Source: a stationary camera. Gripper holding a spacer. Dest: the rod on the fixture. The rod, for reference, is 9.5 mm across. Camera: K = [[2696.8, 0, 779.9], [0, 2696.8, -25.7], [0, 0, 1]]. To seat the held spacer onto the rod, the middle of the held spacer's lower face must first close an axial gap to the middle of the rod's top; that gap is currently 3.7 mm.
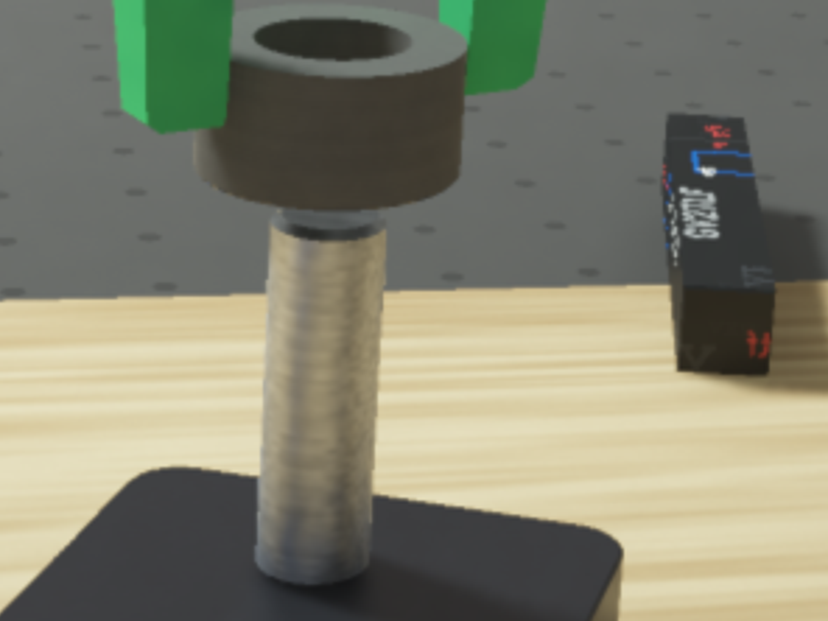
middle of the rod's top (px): (329, 213)
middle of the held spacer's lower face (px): (328, 168)
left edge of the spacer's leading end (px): (193, 164)
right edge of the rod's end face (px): (378, 214)
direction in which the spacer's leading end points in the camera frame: [-0.08, 0.97, 0.24]

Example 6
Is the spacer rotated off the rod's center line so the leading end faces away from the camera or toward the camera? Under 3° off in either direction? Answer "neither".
neither
